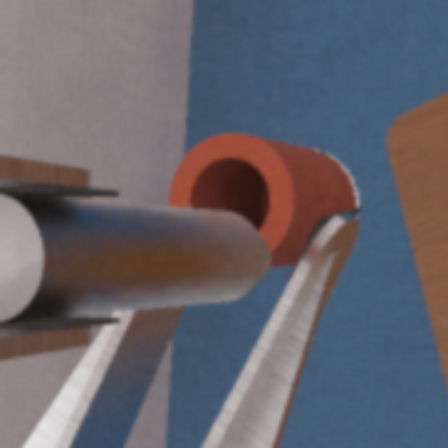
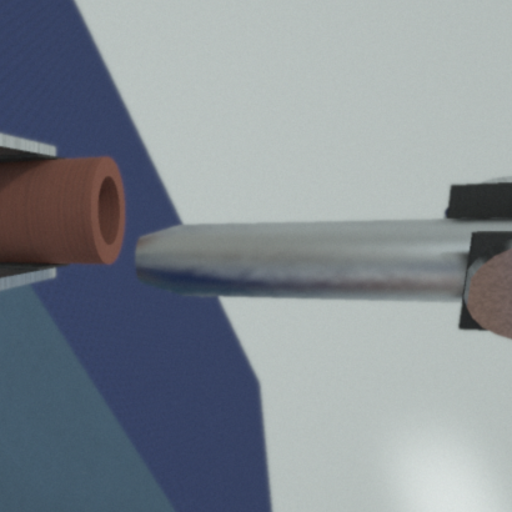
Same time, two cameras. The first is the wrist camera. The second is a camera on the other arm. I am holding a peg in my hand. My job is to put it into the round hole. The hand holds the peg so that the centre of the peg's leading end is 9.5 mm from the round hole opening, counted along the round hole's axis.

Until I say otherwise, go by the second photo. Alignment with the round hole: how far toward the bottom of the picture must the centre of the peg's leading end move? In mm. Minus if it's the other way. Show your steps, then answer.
Tip at (141, 259), round hole at (109, 210)
Gap along the axis ≈ 9.5 mm
Pushed straight in, it lands at (102, 259)
Its miss has a component of 48.6 px toward the bottom of the picture
Scale that way ≈ 4.16 px/mm
Offset = 48.6 / 4.16 = 11.7 mm
Answer: -11.7
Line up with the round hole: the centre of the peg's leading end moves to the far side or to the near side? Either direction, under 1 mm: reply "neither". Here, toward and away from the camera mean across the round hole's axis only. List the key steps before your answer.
The second photo: tip at (141, 259), round hole at (109, 210)
The first photo: tip at (243, 256), round hole at (229, 200)
Let g be the gap along the axis, d the offset away from the second photo's camera, and s the offset downward in the second photo
s ≈ 11.7 mm
In the second photo it looks 7.2 mm out along the axis: 0.95 g + 0.31 d - 0.01 s = 7.2
In the first photo it looks 9.9 mm across the axis (down is positive): -0.89 d + 0.45 s = 9.9
Solving: g = 9.4 mm, d = -5.2 mm
Answer: far side
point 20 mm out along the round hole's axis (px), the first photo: (182, 197)
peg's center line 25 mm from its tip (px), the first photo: (180, 256)
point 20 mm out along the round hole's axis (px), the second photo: (191, 209)
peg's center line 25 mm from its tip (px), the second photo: (255, 260)
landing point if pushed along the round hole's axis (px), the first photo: (263, 255)
